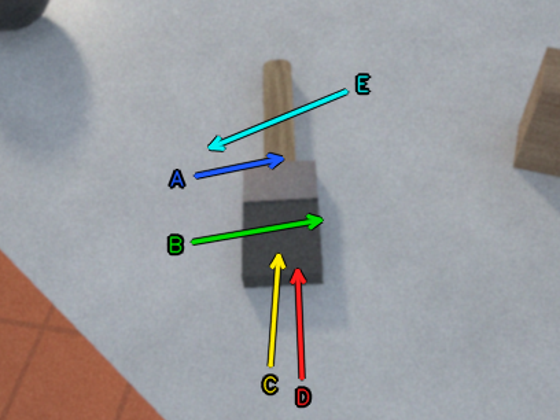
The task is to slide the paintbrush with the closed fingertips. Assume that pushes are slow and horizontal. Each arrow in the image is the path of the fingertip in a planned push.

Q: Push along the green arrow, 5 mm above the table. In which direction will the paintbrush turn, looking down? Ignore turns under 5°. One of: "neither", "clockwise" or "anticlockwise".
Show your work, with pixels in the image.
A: The push goes from [193, 242] to [320, 220].
In the image, it goes mostly right.
The center of mass is at [280, 176].
The push's line passes below the center of mass.
Pushing right, below the center of mass, turns it counterclockwise.
Answer: anticlockwise
